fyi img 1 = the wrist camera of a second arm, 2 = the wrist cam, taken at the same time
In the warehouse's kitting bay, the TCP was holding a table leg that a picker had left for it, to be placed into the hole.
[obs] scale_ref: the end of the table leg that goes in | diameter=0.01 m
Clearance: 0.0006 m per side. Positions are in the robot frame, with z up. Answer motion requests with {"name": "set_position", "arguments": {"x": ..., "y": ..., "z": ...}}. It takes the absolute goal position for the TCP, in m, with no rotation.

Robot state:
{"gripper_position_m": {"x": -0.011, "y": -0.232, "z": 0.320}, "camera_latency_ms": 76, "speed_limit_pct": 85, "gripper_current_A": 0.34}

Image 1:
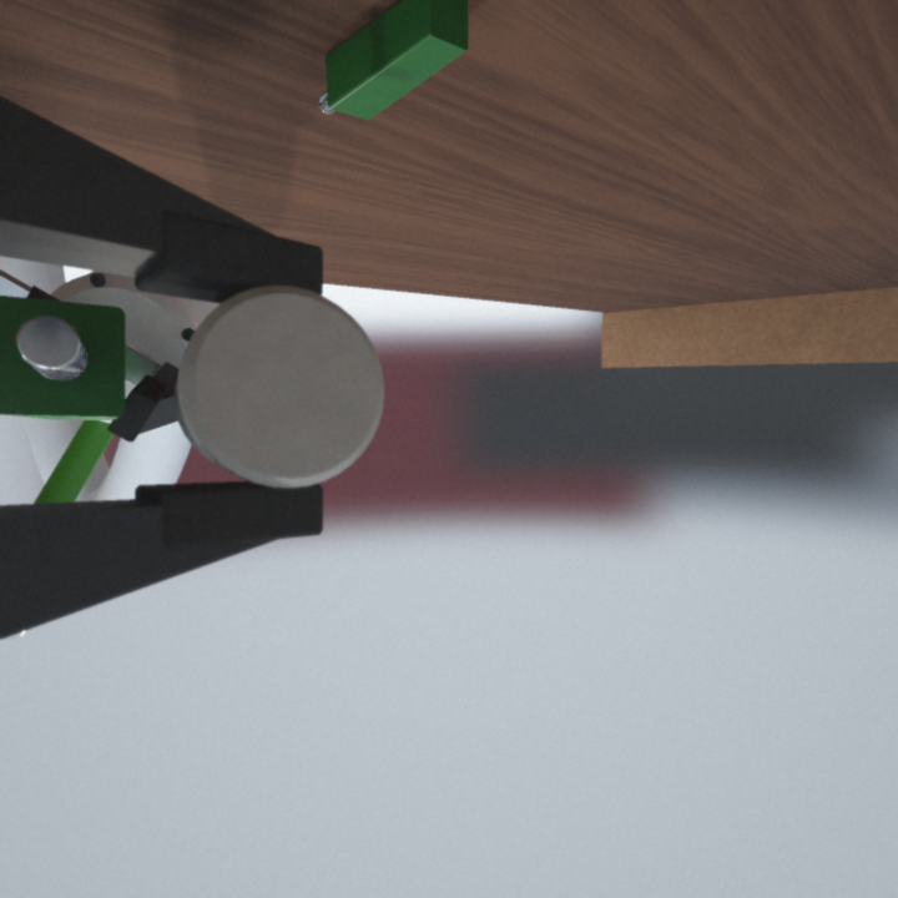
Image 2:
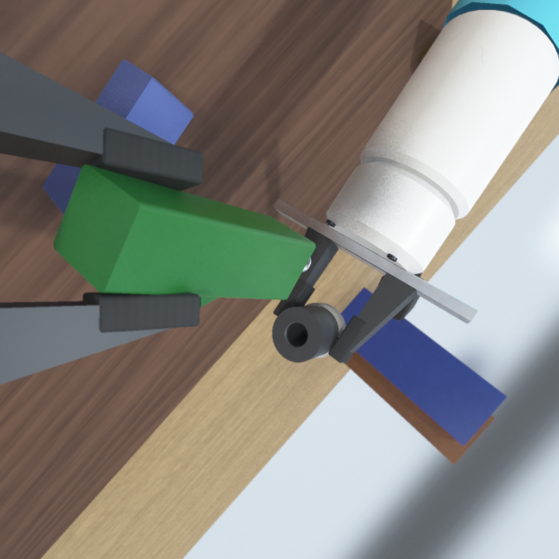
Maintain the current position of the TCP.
{"name": "set_position", "arguments": {"x": -0.011, "y": -0.232, "z": 0.320}}

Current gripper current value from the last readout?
0.34 A
